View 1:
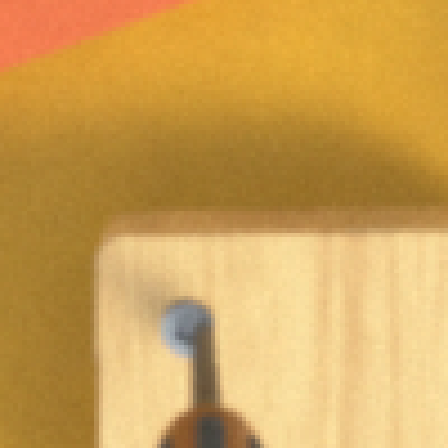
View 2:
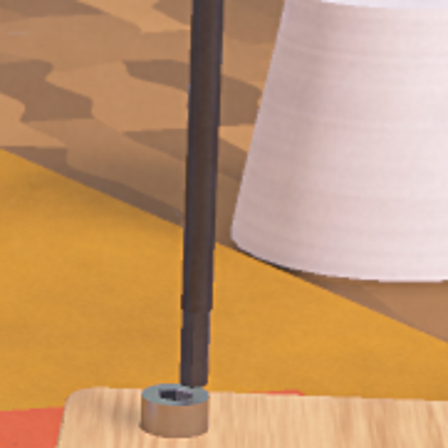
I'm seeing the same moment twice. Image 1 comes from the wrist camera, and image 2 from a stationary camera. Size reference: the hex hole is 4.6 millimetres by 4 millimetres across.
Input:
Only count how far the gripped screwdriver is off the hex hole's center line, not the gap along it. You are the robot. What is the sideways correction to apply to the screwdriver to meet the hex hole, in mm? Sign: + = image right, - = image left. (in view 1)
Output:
-2.2 mm
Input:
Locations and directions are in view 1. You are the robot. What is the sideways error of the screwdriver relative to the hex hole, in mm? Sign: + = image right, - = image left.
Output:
+2.2 mm
